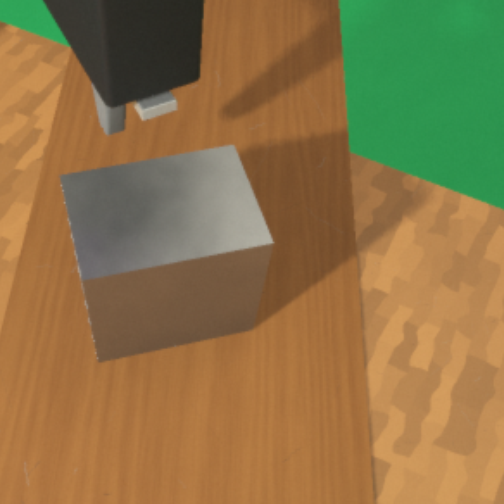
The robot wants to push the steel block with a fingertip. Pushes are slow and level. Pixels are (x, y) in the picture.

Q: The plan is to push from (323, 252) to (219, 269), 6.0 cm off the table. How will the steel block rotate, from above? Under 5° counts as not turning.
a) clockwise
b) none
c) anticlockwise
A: a
